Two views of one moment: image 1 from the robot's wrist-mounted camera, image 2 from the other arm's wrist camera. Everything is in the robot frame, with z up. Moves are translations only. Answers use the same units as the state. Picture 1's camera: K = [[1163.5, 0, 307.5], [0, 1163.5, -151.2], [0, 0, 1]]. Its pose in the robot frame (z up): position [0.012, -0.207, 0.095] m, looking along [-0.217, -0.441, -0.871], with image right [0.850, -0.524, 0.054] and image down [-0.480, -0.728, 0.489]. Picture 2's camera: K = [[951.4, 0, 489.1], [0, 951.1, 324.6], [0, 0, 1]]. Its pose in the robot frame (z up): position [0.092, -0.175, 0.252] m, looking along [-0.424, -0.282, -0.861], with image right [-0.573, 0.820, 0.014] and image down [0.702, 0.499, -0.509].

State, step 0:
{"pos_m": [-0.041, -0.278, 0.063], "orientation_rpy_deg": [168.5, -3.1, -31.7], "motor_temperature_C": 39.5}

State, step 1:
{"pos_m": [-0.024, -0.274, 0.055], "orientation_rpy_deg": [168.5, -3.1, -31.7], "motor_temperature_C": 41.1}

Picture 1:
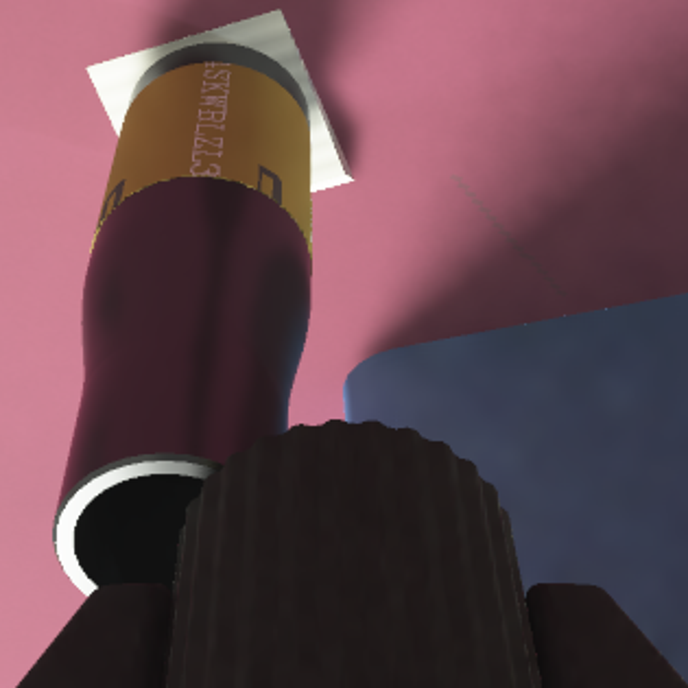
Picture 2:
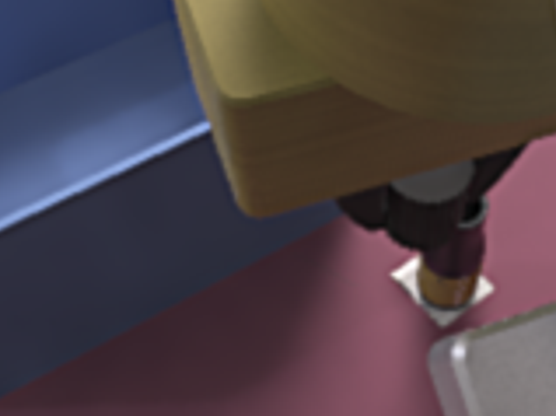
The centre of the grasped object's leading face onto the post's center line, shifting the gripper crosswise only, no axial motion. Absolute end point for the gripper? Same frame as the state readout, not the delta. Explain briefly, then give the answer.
Now at [-0.024, -0.274, 0.055]
Move by [-0.010, 0.006, -0.001]
x: -0.024 - 0.010 = -0.034
y: -0.274 + 0.006 = -0.268
z: 0.055 - 0.001 = 0.054
Final answer: [-0.034, -0.268, 0.054]
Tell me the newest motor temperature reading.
41.1 C
